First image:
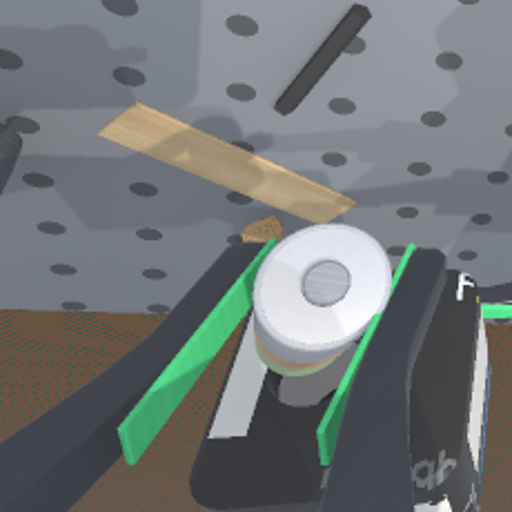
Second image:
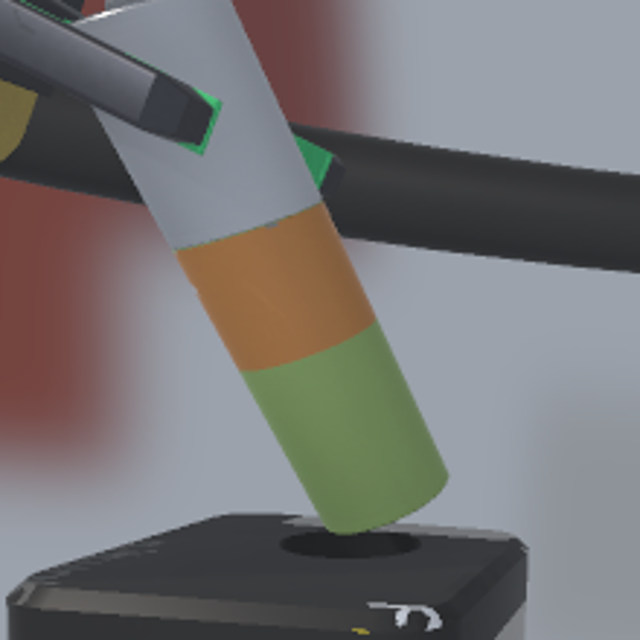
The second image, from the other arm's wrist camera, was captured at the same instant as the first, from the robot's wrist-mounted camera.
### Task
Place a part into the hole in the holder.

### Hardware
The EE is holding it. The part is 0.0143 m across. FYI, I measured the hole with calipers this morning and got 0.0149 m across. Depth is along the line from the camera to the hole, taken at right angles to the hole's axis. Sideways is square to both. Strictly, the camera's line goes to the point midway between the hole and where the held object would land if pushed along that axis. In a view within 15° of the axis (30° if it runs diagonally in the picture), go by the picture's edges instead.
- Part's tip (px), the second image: (388, 500)
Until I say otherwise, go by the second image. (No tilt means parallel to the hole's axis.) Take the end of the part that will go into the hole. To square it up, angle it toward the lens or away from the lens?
Toward the lens
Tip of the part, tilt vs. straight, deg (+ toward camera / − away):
-13°
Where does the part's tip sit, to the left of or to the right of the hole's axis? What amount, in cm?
Right, 0.4 cm
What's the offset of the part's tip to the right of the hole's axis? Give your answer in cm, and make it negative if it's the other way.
0.4
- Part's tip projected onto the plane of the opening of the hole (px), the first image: (310, 343)
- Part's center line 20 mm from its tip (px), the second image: (304, 334)
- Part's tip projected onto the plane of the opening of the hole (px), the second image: (387, 542)
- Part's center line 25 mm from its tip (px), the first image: (312, 312)
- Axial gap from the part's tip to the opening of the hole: 0.5 cm
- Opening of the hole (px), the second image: (352, 543)
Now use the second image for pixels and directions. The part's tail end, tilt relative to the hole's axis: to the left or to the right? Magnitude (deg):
Left, 25°
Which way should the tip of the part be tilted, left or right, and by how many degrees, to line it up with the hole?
Left, 25 degrees
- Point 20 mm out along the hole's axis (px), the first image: (284, 305)
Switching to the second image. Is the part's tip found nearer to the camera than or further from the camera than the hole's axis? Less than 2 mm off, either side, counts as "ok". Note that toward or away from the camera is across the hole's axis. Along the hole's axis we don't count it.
ok
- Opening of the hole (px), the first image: (315, 361)
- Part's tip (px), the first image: (304, 330)
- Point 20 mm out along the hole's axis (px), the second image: (355, 361)
